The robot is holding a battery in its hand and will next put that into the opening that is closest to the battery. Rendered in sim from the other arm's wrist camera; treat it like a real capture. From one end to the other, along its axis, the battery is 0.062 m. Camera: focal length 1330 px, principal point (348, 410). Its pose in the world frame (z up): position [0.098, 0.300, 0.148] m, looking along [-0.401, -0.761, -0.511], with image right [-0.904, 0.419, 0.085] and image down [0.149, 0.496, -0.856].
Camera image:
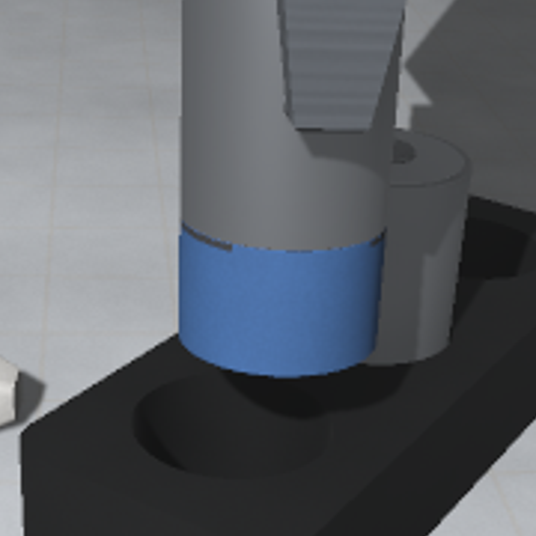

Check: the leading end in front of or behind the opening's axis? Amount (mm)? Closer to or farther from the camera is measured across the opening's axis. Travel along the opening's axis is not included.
1.2 mm behind
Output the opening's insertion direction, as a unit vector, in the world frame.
[0.00, 0.00, -1.00]
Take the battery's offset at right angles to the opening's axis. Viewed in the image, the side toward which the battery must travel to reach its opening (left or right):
Left
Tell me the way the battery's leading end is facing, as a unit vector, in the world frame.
[0.02, 0.07, -1.00]
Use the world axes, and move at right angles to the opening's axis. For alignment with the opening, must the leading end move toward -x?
no
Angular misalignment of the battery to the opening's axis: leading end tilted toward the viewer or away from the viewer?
toward
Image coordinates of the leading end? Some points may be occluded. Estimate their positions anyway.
(277, 335)
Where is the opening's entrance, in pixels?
(233, 422)
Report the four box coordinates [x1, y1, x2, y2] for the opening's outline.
[130, 372, 332, 479]
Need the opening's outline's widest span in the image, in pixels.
202
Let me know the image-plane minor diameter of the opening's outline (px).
106
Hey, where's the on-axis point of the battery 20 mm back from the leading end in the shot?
(283, 220)
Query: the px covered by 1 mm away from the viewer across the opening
3.1
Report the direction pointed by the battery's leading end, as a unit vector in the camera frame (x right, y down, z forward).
[-0.07, 0.89, 0.45]
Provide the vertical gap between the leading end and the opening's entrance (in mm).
16.6
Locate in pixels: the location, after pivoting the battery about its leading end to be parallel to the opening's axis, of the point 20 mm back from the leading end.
(285, 224)
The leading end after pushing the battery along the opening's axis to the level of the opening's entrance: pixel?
(272, 421)
